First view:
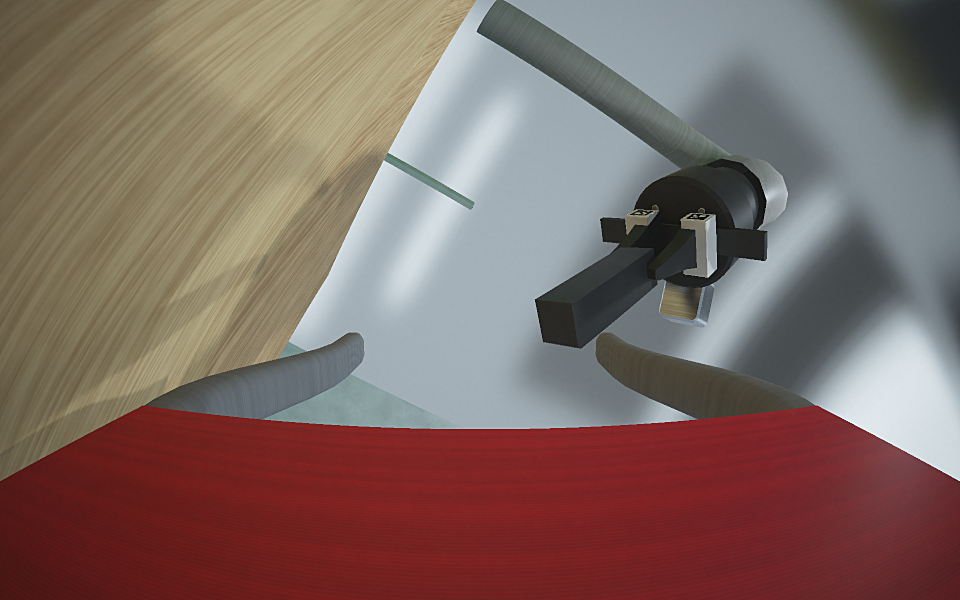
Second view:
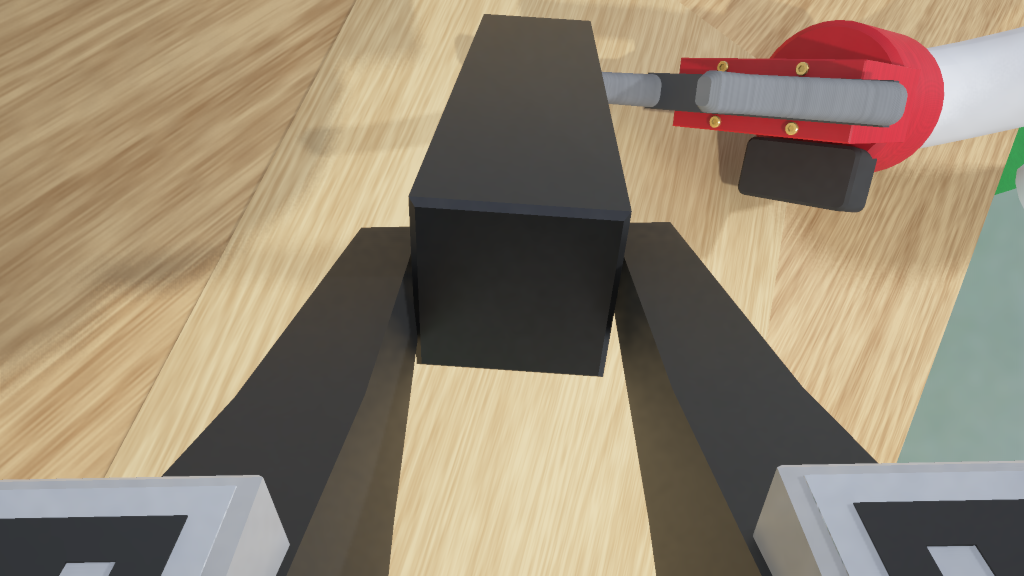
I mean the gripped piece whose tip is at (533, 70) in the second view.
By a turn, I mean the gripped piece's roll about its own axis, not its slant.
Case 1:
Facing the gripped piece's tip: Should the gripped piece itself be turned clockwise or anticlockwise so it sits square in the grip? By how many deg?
clockwise, 4°

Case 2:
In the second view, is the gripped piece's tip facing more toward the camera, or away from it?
away

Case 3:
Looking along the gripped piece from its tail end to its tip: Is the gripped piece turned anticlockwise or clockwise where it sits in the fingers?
clockwise

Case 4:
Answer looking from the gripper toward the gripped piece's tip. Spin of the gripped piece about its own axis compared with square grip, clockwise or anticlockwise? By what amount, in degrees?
clockwise, 4°

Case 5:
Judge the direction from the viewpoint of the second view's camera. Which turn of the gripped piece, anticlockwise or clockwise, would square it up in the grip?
anticlockwise
